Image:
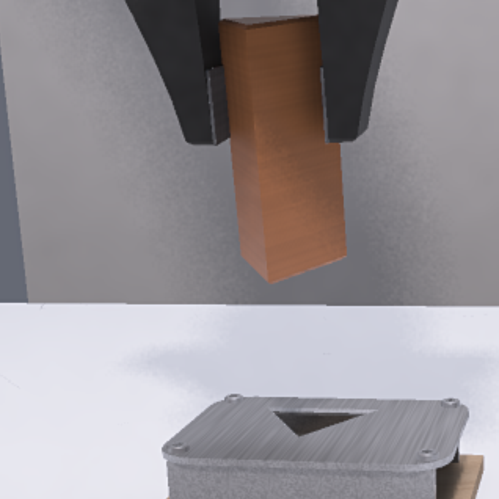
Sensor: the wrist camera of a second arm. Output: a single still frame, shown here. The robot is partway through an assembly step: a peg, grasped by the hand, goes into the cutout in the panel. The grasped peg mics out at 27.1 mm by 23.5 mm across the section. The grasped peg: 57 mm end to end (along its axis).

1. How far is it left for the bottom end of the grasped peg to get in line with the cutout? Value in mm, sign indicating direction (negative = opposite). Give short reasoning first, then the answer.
Tip at (285, 267), cutout at (314, 417)
Gap along the axis ≈ 43.6 mm
Pushed straight in, it lands at (294, 439)
Its miss has a component of 21.4 px left
Scale that way ≈ 3.84 px/mm
Offset = 21.4 / 3.84 = 5.6 mm
So: -5.6
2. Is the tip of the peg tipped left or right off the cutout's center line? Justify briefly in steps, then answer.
Tip at (285, 267)
50 mm back along its center line: (268, 52)
If it were straight, that would be at (275, 51)
The difference has a component of 7.0 px left
At about 4.4 px/mm, that's 7.0 / 4.4 = 1.6 mm
Its tail end leans asin(1.6 / 50) = 2° that way, so its tip points right
So: right
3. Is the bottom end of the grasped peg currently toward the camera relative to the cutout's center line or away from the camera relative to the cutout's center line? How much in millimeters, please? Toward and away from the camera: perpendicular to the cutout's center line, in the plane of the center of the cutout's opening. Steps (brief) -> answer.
Tip at (285, 267), cutout at (314, 417)
Gap along the axis ≈ 43.6 mm
Pushed straight in, it lands at (294, 439)
Its miss has a component of 21.4 px toward the camera
Scale that way ≈ 1.07 px/mm
Offset = 21.4 / 1.07 = 20.0 mm
So: toward, 20.0 mm
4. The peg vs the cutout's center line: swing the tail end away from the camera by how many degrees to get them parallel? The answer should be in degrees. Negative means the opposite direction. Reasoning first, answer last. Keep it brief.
If it were straight, the peg would be seen about 82° from end-on
It's seen about 74° from end-on
Its tail end leans 82 - 74 = 8° toward the camera, so its tip points away from the camera
So: 8
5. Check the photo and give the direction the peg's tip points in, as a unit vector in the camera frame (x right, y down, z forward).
[0.05, 0.92, 0.39]
